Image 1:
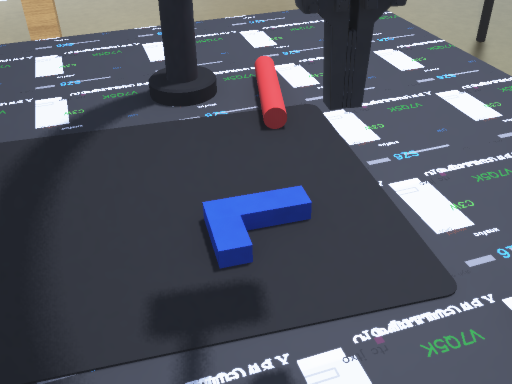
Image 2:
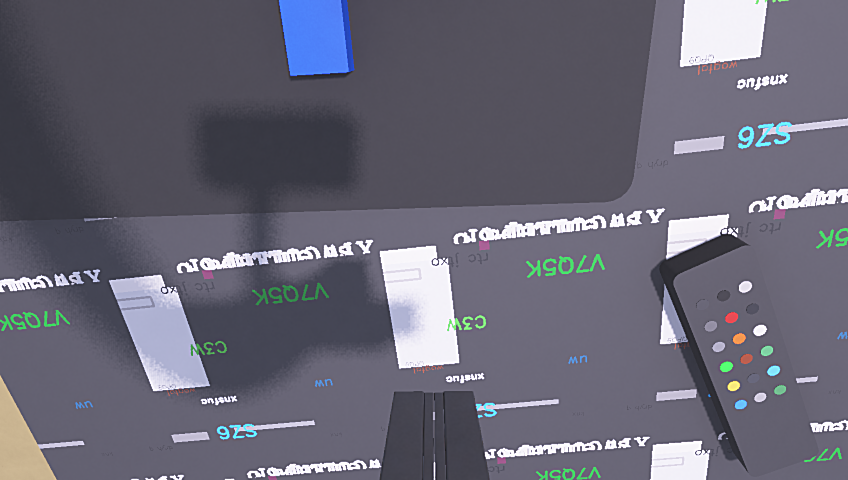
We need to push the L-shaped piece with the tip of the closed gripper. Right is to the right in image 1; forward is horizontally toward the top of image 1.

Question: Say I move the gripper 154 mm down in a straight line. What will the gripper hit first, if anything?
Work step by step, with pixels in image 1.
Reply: Path of the gripper's tip: (342, 103) to (326, 300)
Height above the table: 170 mm to 16 mm
Nothing is in the way.
Answer: Nothing
